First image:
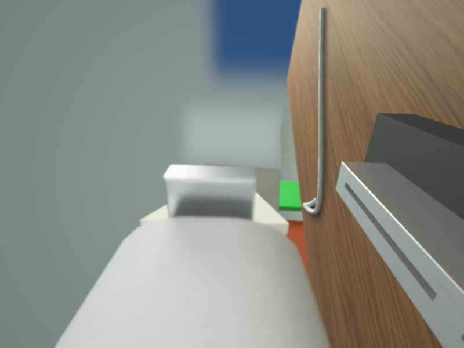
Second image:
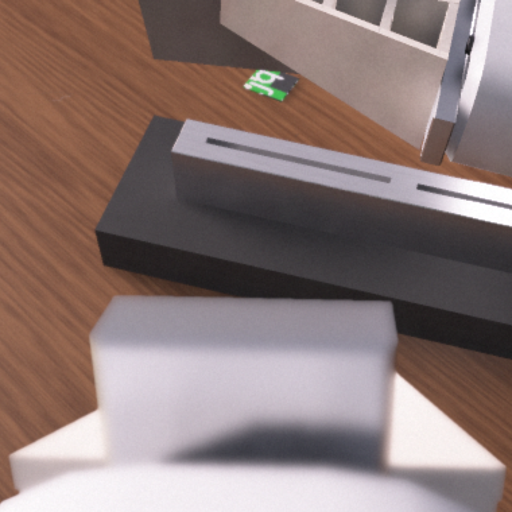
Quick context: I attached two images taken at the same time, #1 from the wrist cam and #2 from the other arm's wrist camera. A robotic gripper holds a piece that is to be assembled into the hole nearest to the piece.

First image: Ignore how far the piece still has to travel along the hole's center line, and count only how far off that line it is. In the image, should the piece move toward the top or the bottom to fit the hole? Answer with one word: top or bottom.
bottom
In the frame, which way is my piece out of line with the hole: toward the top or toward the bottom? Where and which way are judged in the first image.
top
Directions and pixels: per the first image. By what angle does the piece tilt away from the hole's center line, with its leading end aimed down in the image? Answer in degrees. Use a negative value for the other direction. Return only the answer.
+3.9
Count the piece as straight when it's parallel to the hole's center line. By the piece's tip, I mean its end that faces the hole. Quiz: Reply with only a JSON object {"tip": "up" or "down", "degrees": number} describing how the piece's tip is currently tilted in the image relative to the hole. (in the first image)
{"tip": "down", "degrees": 3.9}
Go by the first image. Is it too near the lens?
No
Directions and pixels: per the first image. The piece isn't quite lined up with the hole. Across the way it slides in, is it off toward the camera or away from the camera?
away
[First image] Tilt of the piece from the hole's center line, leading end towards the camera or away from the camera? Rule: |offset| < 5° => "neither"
towards
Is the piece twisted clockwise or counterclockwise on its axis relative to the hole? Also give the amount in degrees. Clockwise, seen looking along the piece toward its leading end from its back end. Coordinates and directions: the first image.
0.0°
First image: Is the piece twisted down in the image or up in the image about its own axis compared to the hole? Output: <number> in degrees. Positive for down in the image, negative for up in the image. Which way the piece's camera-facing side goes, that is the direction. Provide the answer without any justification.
0.0
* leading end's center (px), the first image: [279, 200]
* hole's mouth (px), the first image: [375, 222]
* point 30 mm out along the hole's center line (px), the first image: [302, 219]
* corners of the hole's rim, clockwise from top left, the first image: [345, 181], [437, 294], [432, 301], [344, 186]
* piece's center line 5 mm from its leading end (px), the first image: [268, 199]
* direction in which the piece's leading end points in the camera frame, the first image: [0.98, 0.09, -0.16]
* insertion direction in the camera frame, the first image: [1.00, 0.04, -0.04]
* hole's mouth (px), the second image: [297, 160]
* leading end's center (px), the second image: [254, 67]
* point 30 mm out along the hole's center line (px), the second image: [302, 94]
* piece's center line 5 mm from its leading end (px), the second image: [253, 54]
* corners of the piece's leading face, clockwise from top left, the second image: [157, 54], [359, 75], [357, 80], [154, 59]
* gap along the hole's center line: 37.8 mm
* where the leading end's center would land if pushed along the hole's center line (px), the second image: [254, 152]
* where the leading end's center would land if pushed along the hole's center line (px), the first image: [358, 203]
